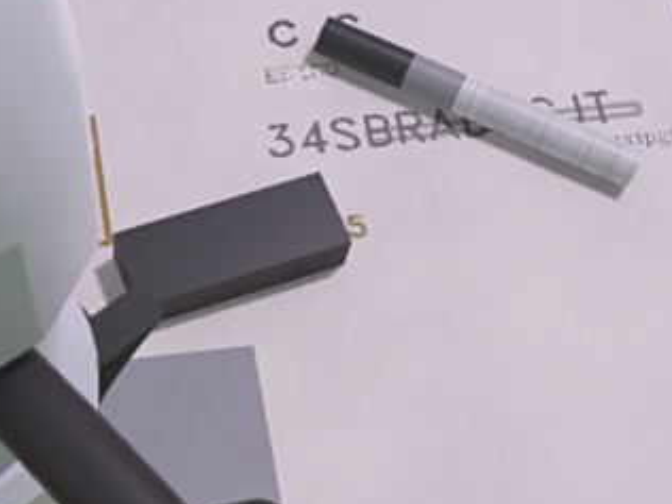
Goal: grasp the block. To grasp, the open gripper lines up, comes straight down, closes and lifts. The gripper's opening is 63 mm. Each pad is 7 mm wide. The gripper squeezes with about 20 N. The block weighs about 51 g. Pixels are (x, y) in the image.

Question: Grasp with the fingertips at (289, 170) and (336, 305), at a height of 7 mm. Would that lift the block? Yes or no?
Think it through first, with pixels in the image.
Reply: Way in: clear.
The fingers overlap it by 12 mm from their tips.
Width at the pads: 33 mm
Once gripped, the pads press on it head-on.
Weight: about 51 g
Center of mass: (230, 249), 34 mm horizontally from the middle of where it's gripped
The pads can hold that.
Answer: Yes
